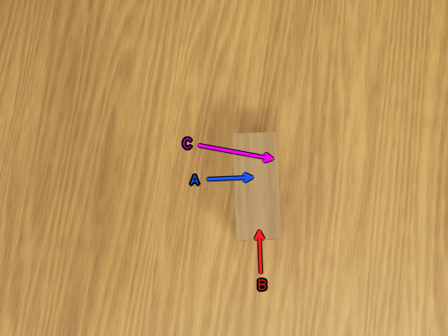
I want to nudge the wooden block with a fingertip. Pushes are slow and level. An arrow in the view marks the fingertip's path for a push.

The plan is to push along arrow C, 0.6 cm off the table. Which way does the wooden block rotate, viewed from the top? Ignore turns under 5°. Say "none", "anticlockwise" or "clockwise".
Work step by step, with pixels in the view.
The push goes from (199, 145) to (271, 158).
In the view, it goes mostly right.
The center of mass is at (257, 188).
The push's line passes above the center of mass.
Pushing right, above the center of mass, turns it clockwise.
Answer: clockwise
